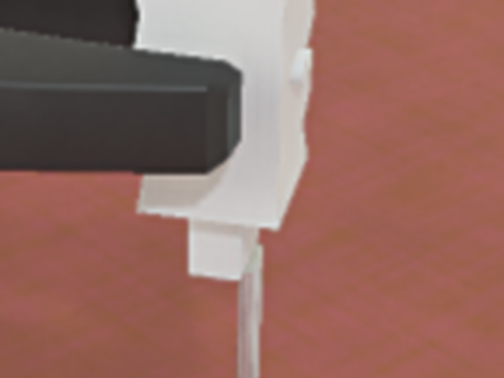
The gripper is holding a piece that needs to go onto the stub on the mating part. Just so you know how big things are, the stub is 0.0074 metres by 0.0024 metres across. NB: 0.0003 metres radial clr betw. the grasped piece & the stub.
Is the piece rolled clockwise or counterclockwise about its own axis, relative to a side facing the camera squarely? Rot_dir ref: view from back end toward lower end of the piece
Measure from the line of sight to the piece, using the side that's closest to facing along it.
clockwise
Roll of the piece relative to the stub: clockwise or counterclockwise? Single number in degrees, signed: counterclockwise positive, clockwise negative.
-5
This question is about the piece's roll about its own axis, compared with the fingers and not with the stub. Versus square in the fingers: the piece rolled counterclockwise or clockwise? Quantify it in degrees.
4° counterclockwise
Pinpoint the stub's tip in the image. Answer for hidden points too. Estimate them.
(250, 257)
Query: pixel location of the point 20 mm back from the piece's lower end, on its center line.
(226, 114)
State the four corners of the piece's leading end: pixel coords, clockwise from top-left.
(209, 229), (259, 236), (239, 282), (187, 275)
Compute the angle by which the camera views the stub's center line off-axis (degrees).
59
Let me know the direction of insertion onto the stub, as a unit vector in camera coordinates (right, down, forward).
[-0.01, 0.84, 0.54]
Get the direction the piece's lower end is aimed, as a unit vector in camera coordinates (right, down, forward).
[-0.01, 0.84, 0.54]
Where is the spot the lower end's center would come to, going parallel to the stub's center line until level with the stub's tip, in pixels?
(224, 256)
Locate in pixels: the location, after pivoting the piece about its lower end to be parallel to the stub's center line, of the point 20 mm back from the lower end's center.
(226, 114)
